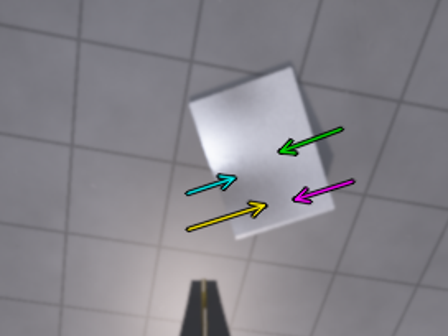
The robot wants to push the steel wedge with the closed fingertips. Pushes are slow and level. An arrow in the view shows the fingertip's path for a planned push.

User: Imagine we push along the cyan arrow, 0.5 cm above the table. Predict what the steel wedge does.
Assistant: It slides along with almost no turn.
